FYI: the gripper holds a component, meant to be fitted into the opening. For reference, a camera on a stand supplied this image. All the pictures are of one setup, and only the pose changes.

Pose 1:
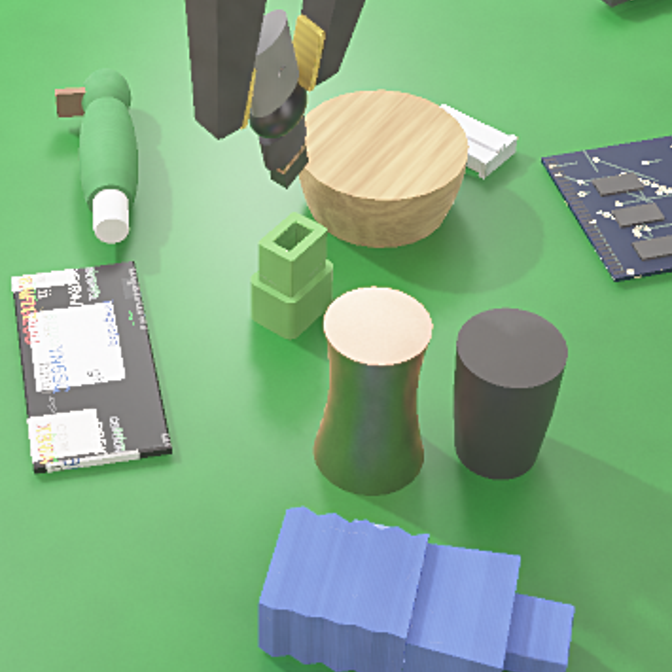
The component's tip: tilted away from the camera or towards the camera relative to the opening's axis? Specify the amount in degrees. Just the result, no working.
21 deg away
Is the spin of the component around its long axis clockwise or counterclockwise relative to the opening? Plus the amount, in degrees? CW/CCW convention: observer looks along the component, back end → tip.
0 deg
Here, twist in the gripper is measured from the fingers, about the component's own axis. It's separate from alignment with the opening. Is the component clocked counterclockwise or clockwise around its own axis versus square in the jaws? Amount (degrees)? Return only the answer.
11 deg counterclockwise
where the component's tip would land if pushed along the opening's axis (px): x=288, y=238

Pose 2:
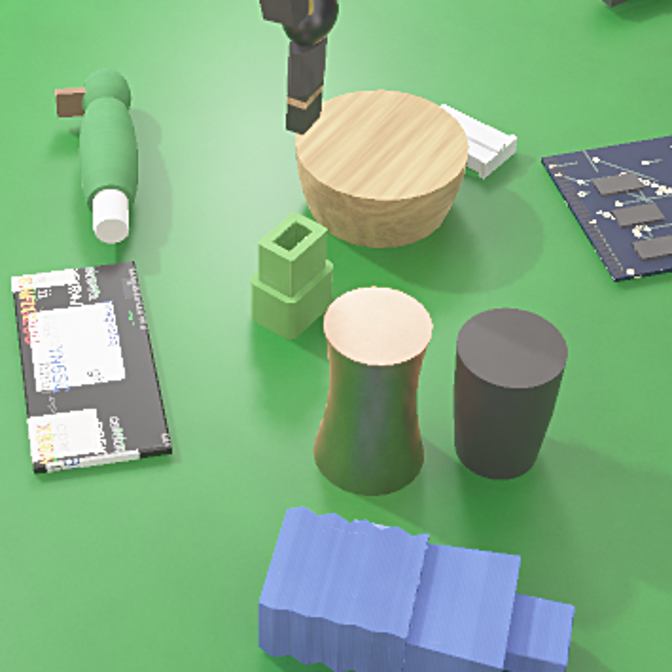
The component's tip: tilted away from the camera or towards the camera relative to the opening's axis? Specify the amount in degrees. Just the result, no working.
2 deg towards
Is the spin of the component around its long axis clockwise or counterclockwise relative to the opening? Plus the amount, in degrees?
9 deg counterclockwise
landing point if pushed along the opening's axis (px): x=300, y=239

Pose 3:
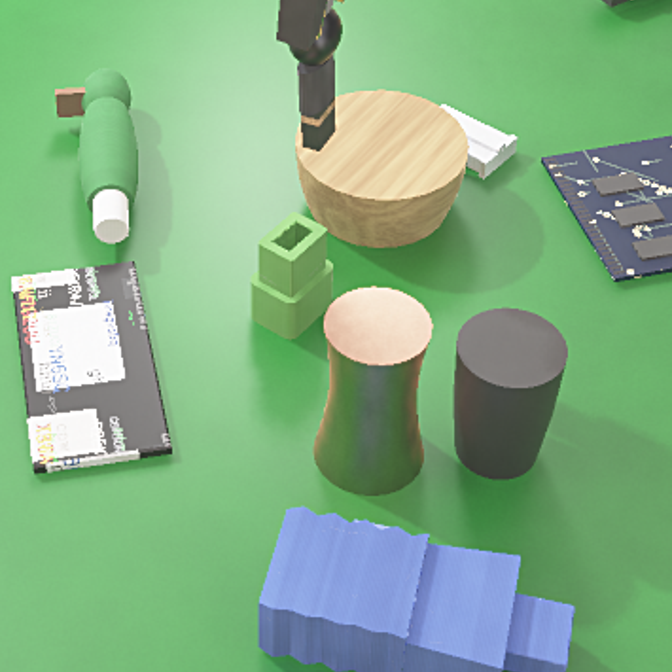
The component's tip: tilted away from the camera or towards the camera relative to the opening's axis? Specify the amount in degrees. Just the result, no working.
2 deg towards
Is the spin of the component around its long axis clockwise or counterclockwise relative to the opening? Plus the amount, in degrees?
11 deg counterclockwise
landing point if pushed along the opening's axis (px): x=316, y=223

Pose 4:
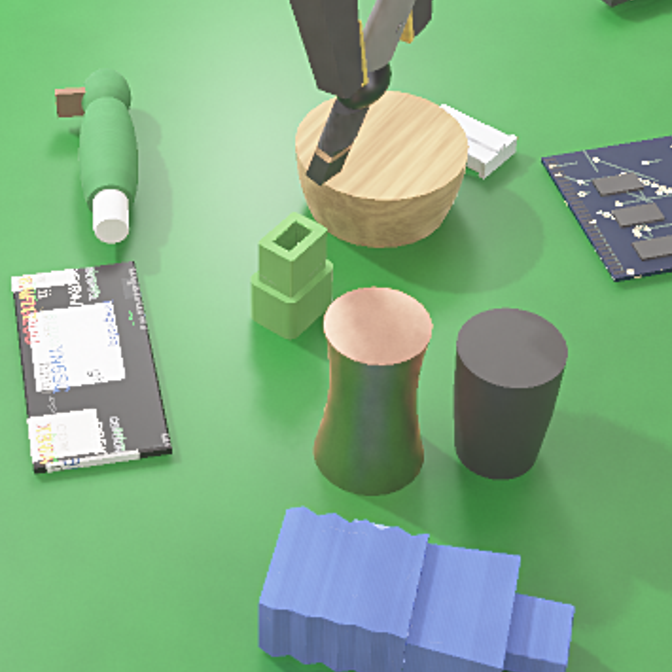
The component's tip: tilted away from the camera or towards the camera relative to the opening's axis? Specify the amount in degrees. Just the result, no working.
1 deg away
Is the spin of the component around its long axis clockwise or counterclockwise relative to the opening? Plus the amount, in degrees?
0 deg
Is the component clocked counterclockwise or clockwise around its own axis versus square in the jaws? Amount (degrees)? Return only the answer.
2 deg clockwise
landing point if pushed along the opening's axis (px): x=320, y=233

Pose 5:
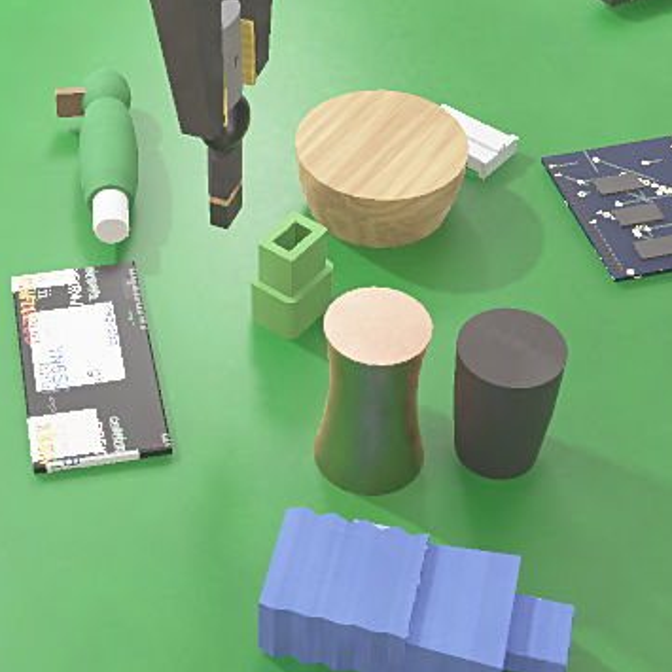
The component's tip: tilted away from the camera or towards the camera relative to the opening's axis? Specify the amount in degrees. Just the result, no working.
0 deg
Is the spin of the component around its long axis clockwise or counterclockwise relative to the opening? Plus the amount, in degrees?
16 deg counterclockwise
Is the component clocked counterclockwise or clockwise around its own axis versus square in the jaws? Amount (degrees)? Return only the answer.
0 deg
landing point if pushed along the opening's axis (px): x=226, y=247

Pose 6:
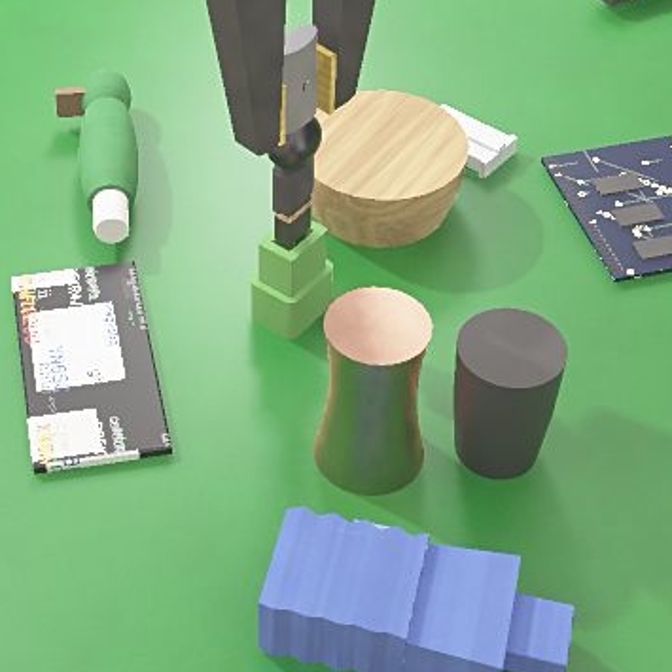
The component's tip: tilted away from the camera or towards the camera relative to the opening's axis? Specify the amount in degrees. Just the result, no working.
0 deg
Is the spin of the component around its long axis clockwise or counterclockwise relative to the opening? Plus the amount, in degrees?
0 deg
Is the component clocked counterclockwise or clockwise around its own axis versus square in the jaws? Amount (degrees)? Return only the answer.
7 deg counterclockwise
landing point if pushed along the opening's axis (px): x=292, y=235

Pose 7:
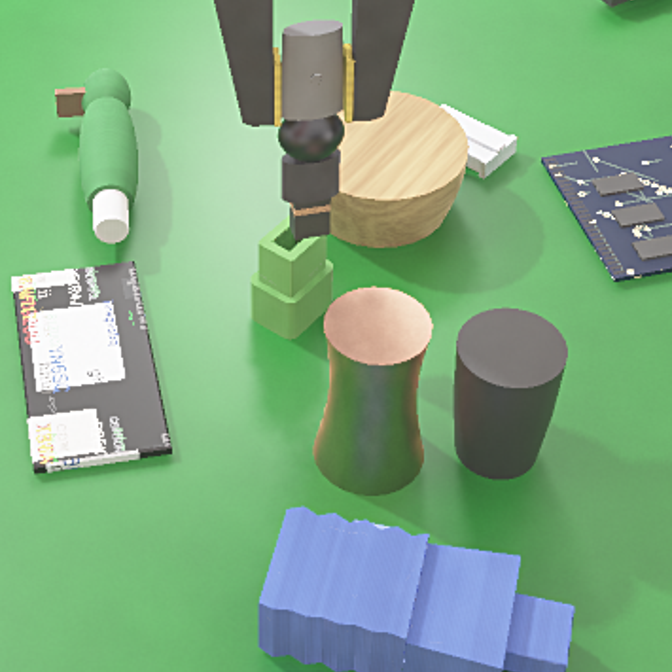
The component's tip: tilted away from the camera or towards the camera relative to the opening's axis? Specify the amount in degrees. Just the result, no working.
2 deg towards
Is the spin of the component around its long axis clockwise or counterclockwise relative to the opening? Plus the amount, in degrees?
38 deg clockwise
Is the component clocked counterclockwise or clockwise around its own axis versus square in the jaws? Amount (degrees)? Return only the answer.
9 deg counterclockwise
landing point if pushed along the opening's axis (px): x=309, y=246

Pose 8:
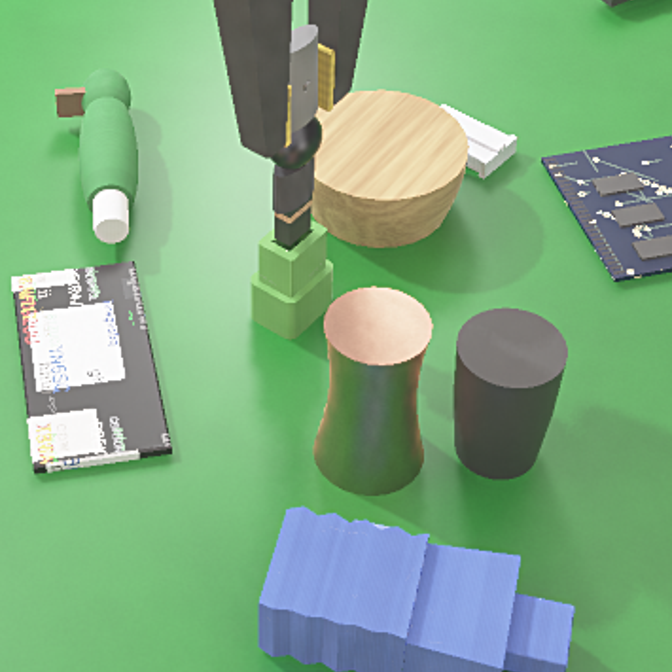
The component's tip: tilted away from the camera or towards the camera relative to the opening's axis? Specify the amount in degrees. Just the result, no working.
0 deg
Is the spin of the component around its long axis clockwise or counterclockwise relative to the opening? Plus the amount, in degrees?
0 deg
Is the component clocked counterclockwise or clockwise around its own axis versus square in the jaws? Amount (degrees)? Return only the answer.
0 deg
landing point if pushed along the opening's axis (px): x=292, y=235
